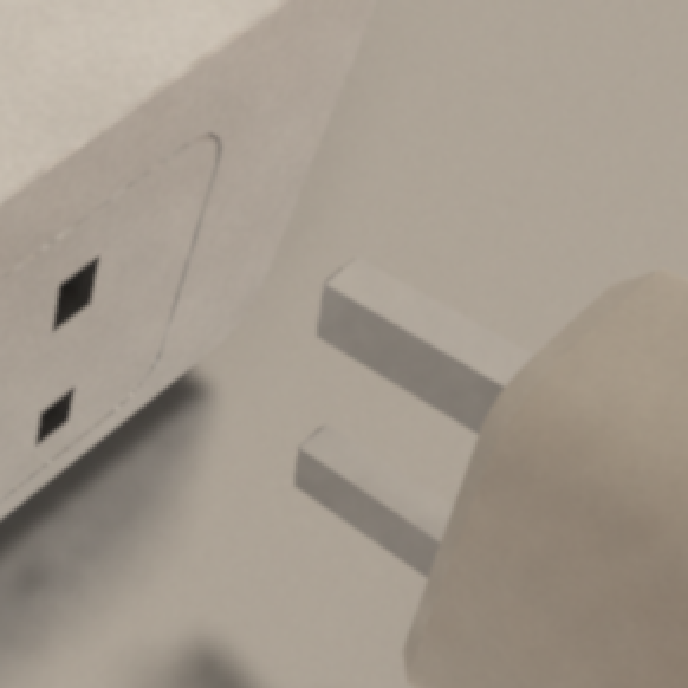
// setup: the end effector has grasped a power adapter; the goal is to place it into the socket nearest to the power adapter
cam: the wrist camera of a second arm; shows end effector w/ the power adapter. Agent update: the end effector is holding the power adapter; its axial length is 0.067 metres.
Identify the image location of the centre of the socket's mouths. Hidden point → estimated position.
(64, 361)

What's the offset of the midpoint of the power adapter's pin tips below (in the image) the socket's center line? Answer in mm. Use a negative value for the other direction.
-14.4

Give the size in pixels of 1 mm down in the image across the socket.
10.1

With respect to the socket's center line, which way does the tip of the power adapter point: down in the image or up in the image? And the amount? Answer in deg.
7 degrees down

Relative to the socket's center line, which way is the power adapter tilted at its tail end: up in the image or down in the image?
up

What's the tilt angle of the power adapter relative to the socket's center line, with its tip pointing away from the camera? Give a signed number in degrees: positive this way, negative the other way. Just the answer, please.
11

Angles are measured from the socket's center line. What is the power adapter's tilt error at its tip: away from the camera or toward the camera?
The tip is off by 11° away from the camera.

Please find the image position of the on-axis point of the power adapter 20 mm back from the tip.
(509, 500)

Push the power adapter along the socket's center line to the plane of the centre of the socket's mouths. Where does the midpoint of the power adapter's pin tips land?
(165, 250)

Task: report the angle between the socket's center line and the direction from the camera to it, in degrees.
70

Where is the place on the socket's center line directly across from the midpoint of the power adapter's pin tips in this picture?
(207, 494)

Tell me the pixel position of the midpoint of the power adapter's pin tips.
(318, 380)
